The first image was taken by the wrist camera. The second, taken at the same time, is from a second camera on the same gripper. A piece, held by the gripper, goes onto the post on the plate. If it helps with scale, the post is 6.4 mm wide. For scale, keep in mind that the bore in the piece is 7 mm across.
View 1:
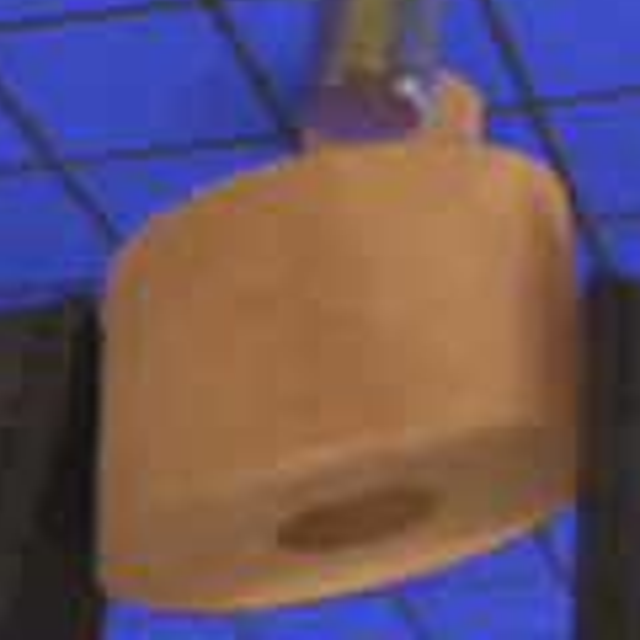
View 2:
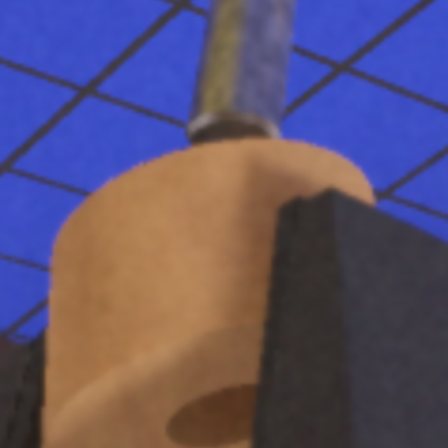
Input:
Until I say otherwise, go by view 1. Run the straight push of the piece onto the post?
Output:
Not yet. Tilt the piece's tail end 12 degrees left and 4 degrees toward the camera, pivoting on its leading end. Then guide it straight on.
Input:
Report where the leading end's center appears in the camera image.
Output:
(342, 240)
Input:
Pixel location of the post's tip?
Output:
(361, 114)
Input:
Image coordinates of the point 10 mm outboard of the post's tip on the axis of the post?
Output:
(329, 334)
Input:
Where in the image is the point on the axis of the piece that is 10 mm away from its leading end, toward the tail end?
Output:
(357, 489)
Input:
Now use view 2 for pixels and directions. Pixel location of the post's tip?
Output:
(232, 142)
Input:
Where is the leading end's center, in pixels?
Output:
(218, 230)
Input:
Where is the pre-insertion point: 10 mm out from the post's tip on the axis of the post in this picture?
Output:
(208, 296)
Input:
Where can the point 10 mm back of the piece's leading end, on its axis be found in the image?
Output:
(227, 395)
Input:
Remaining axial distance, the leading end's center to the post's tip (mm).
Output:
6.0 mm
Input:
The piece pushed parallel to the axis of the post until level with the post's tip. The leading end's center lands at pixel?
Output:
(231, 142)
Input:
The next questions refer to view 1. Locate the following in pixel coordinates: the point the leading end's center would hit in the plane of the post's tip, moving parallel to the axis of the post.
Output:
(361, 113)
